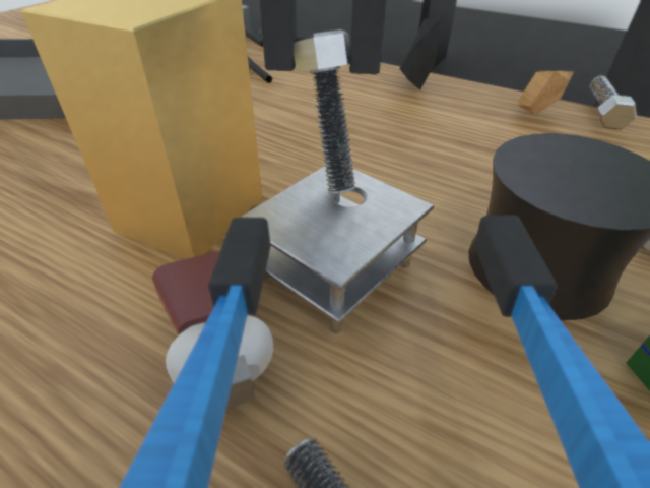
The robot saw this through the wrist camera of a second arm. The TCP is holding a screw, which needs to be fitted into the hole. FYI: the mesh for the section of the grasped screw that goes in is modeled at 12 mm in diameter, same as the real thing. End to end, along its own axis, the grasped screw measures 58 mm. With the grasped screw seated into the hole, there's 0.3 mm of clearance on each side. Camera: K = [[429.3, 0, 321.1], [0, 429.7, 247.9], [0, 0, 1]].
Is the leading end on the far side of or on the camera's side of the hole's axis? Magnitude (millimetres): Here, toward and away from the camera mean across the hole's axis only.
1.2 mm to the far side
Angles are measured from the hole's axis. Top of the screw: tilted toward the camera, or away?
Away
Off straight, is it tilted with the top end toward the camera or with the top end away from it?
Top away
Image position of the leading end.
x=341, y=189
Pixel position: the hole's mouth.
x=349, y=195
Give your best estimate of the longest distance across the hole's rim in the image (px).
31
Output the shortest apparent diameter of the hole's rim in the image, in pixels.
18
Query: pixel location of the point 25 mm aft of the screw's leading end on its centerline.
x=333, y=127
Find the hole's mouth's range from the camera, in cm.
17.8 cm
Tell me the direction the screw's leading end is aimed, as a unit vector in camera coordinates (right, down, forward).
[0.15, 0.91, 0.37]
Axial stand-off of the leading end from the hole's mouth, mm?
2.2 mm
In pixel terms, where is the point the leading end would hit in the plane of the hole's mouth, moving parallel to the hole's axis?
x=341, y=193
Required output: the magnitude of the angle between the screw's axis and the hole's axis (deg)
22
